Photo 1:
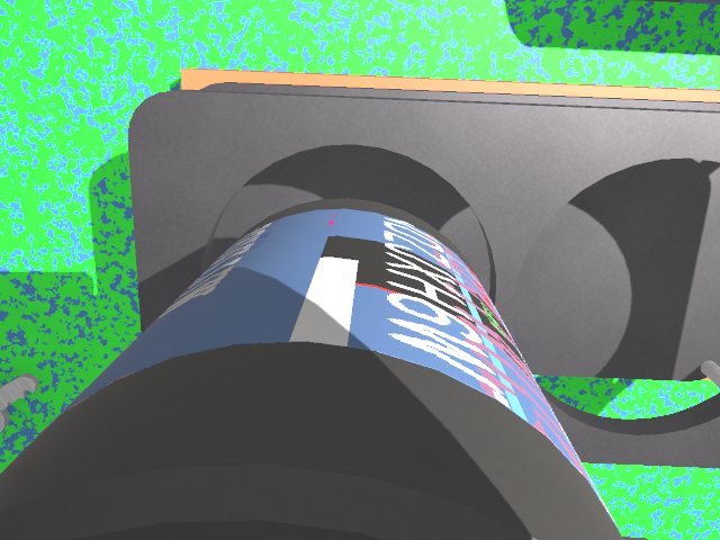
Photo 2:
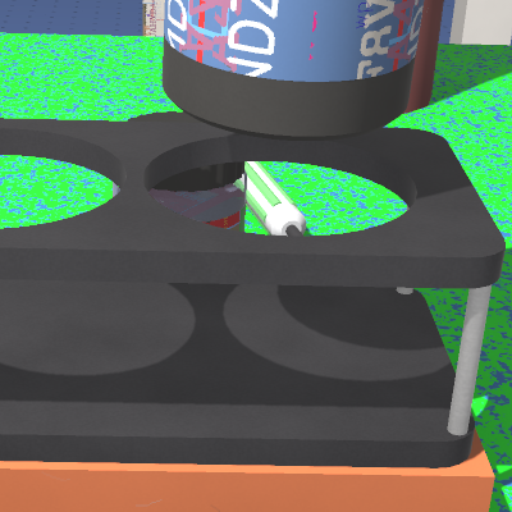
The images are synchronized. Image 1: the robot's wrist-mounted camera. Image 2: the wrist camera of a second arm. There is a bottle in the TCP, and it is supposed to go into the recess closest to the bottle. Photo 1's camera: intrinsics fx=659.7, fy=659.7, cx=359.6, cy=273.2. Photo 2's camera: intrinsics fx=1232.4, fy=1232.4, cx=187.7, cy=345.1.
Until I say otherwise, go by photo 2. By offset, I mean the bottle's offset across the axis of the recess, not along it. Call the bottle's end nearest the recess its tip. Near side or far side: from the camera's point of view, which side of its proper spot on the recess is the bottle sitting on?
Far side
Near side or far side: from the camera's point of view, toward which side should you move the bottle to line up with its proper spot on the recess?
Near side
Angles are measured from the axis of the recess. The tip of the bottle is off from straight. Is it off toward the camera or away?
away
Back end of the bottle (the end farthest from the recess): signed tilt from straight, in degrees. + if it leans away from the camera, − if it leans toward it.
-3°
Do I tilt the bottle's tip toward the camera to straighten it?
Yes.
